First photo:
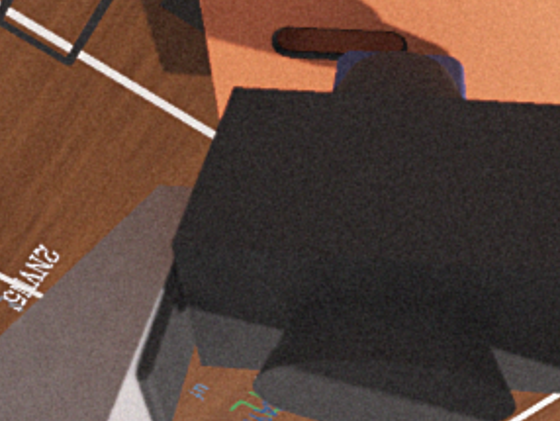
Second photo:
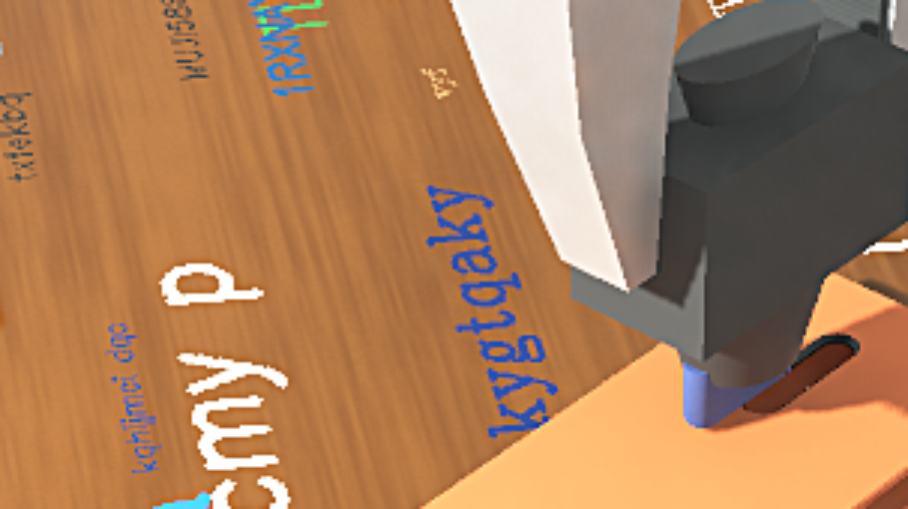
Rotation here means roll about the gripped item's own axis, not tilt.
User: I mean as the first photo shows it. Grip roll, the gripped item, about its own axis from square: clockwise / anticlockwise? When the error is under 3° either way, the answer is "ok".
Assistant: ok

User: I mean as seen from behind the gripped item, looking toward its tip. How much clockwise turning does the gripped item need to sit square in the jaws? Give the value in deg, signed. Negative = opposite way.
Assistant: 0

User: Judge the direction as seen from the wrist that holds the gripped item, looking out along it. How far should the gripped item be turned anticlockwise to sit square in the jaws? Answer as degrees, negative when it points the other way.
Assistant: 0
